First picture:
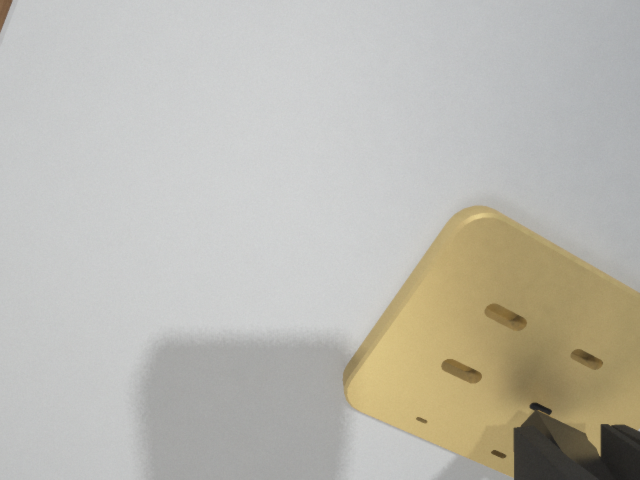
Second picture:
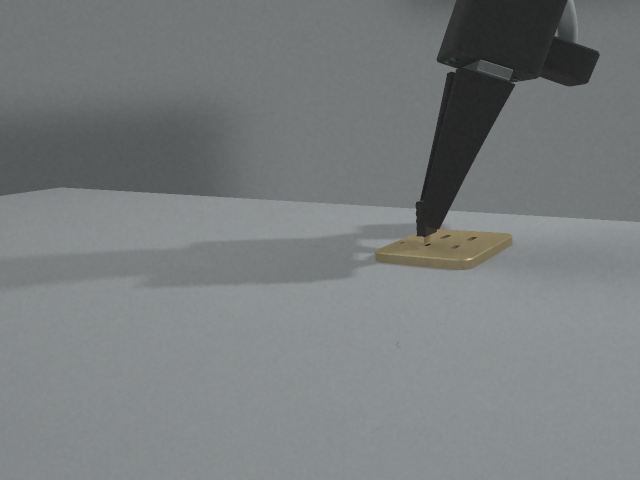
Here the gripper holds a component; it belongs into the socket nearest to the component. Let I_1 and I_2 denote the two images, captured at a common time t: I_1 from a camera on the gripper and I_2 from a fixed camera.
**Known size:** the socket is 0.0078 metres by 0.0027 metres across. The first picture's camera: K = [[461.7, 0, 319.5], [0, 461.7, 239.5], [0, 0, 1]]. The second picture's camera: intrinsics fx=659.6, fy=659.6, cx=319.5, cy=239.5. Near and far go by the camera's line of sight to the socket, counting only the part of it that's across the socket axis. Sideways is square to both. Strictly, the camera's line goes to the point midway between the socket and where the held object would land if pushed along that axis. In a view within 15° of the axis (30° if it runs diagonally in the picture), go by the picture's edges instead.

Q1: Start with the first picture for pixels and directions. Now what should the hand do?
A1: It's lined up and straight, so push it straight in.
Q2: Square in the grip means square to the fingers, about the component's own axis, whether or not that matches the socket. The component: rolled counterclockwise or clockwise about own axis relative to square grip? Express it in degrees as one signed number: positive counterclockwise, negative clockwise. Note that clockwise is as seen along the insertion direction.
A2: -30
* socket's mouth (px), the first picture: (540, 409)
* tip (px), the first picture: (543, 415)
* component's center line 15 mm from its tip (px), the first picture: (570, 457)
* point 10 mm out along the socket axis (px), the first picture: (557, 435)
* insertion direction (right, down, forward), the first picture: [-0.02, -0.38, 0.92]
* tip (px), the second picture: (427, 242)
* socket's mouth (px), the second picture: (427, 244)
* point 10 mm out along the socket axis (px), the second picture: (427, 230)
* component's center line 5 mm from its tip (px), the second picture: (426, 234)
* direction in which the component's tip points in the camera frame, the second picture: [0.06, 0.98, 0.20]
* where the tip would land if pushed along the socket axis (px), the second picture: (427, 244)
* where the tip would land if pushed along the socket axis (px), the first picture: (540, 410)
